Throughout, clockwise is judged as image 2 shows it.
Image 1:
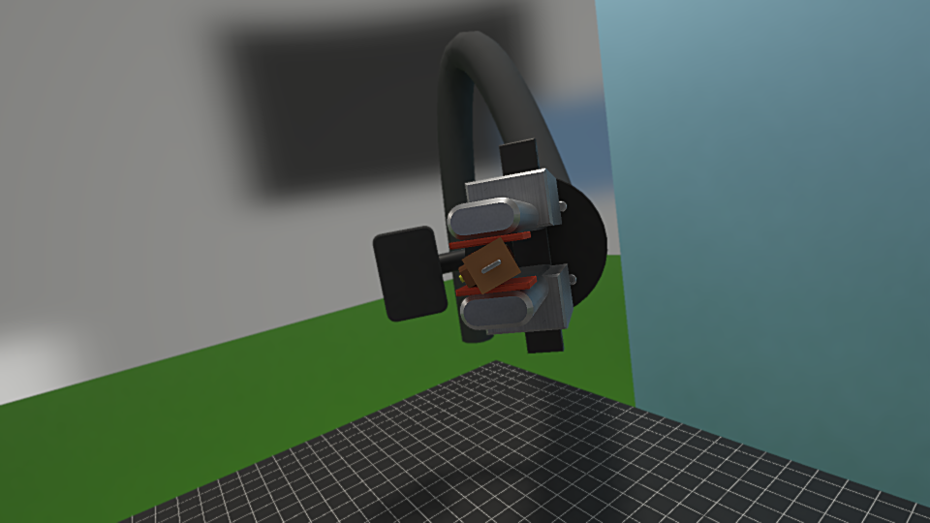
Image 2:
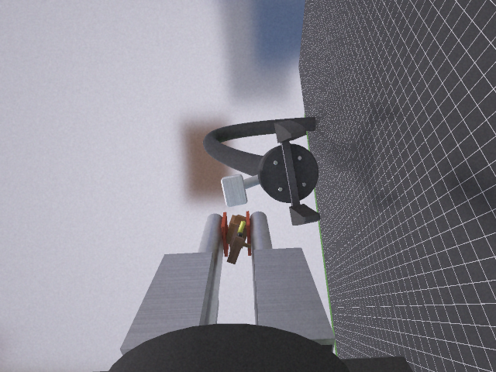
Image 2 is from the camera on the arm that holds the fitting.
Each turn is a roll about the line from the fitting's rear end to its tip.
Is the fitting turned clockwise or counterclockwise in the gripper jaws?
Clockwise
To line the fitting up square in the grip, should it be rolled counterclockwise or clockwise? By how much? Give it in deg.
22.3 degrees counterclockwise
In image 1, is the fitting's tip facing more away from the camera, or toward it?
Toward
